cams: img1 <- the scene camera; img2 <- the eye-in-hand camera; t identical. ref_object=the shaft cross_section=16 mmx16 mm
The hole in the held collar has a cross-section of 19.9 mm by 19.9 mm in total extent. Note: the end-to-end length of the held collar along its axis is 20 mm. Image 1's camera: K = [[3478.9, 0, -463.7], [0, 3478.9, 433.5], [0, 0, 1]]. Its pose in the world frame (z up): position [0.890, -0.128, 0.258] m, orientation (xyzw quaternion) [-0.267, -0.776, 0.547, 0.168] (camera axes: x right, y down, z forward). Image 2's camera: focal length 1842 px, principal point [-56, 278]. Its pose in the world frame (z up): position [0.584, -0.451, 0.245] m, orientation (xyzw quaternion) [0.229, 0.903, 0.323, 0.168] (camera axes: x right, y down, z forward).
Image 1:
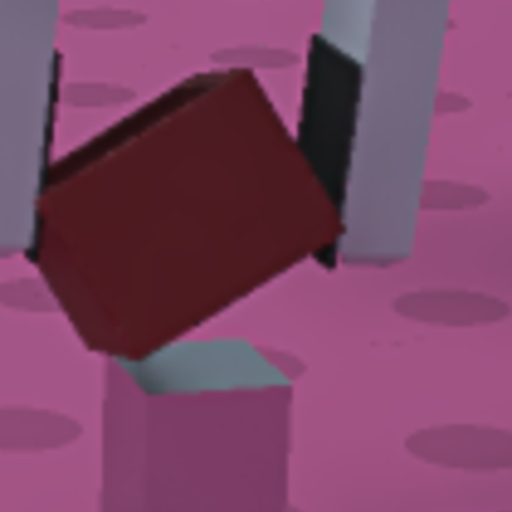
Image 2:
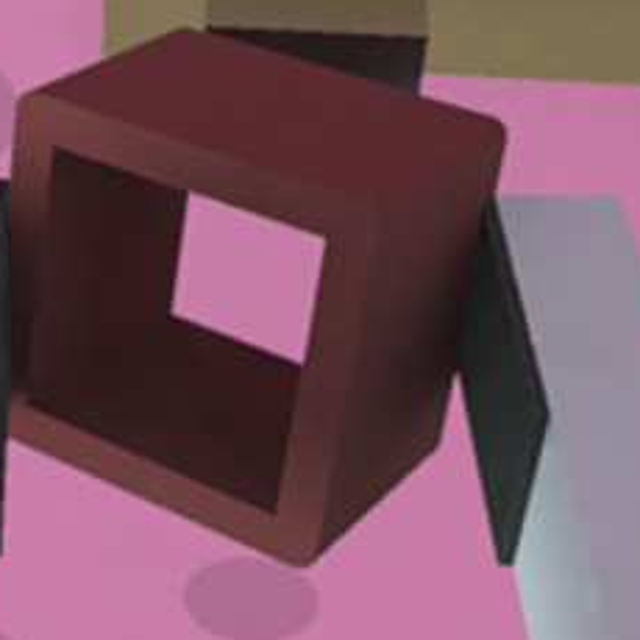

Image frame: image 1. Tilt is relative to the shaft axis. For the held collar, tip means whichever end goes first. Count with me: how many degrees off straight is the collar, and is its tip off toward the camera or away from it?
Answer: 7 degrees, toward the camera.

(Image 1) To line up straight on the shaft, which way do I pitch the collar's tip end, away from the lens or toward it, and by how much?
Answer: Away from the lens, 7°

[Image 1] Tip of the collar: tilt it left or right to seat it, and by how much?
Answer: Left by 32°

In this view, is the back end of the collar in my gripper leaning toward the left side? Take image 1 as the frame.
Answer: Yes

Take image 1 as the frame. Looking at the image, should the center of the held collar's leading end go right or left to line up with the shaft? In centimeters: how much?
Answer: Left, 0.15 cm

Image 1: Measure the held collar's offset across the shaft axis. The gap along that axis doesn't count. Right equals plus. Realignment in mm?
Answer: -1.5 mm

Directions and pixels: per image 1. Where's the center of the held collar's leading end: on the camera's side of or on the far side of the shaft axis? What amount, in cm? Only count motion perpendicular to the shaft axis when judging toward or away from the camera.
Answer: Camera's side, 0.33 cm

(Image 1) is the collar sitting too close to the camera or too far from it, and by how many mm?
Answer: too close to the camera, 3.3 mm

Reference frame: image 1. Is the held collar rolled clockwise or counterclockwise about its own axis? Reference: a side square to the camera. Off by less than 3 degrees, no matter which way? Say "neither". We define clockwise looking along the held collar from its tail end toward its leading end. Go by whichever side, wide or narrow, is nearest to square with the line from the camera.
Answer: Counterclockwise
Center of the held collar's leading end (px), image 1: [214, 293]
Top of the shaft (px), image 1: [197, 365]
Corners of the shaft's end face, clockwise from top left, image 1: [105, 347], [244, 337], [292, 384], [147, 395]
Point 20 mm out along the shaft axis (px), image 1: [203, 189]
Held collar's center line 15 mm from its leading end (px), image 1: [142, 174]
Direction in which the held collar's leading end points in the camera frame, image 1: [0.53, 0.84, 0.09]
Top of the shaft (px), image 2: [306, 119]
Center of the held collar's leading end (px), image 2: [306, 237]
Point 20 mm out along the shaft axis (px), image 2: [302, 297]
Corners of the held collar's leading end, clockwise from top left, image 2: [174, 21], [513, 120], [439, 456], [134, 334]
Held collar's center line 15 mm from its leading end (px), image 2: [201, 305]
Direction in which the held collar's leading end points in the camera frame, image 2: [0.61, -0.32, 0.73]
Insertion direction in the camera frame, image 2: [0.16, -0.66, 0.73]
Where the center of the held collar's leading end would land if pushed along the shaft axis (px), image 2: [307, 158]
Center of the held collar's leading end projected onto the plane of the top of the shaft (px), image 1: [210, 376]
